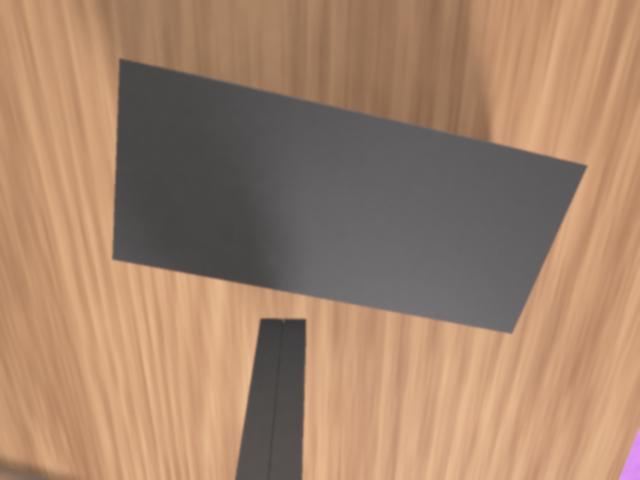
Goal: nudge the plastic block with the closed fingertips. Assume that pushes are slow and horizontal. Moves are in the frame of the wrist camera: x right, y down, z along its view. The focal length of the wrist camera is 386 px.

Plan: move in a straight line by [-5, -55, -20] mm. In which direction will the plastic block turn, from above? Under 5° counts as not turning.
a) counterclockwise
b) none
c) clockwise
c

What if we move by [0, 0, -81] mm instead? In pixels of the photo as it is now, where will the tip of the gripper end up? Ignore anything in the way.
[236, 448]

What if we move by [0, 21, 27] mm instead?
[290, 362]

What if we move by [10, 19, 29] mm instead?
[312, 357]

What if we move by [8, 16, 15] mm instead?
[307, 360]

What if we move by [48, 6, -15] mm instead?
[427, 357]

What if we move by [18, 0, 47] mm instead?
[330, 307]
